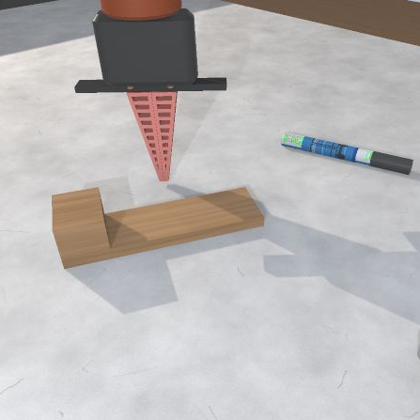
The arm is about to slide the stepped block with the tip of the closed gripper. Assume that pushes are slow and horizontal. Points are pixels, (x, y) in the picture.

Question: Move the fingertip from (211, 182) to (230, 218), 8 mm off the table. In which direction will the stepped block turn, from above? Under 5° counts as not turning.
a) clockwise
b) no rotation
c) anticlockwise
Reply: a
